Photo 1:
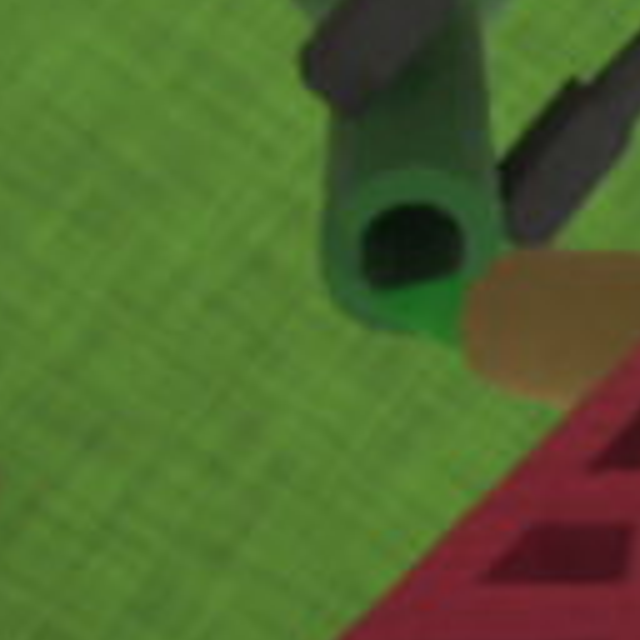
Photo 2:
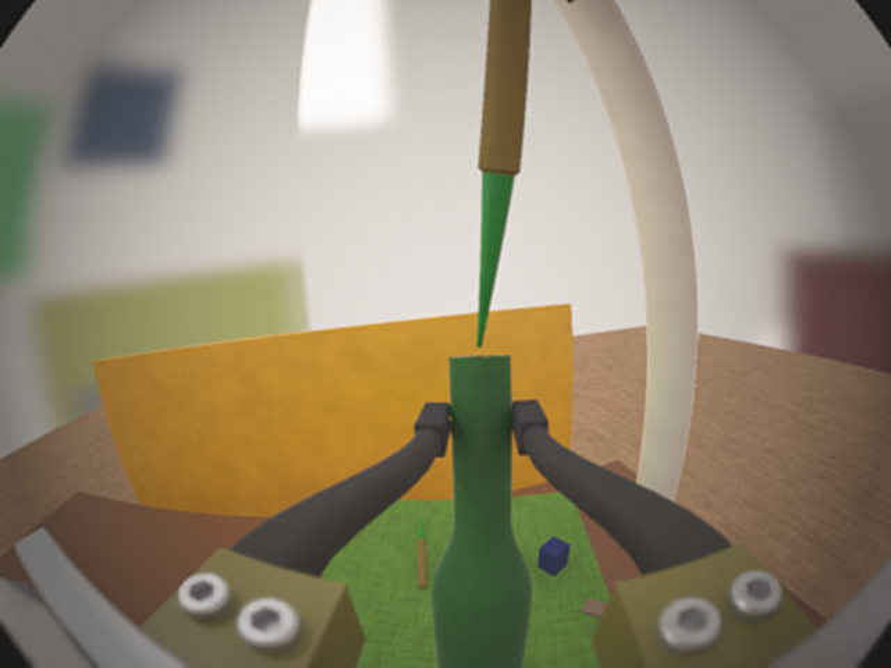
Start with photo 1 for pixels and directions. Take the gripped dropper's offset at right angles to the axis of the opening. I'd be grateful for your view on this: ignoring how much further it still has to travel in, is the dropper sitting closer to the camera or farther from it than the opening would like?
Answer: farther
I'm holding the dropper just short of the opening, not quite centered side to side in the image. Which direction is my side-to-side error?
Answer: Leftward.
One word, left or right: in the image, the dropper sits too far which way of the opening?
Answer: left
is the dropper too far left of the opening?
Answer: yes
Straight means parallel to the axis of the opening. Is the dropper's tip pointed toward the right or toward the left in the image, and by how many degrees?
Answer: Toward the left, 13°
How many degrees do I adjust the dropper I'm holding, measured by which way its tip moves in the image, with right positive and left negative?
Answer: 13°
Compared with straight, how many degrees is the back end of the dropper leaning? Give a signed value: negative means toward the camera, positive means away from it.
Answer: -28°
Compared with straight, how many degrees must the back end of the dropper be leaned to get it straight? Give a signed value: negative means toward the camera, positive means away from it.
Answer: +28°
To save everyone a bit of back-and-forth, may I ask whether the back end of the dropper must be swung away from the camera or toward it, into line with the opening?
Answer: Away
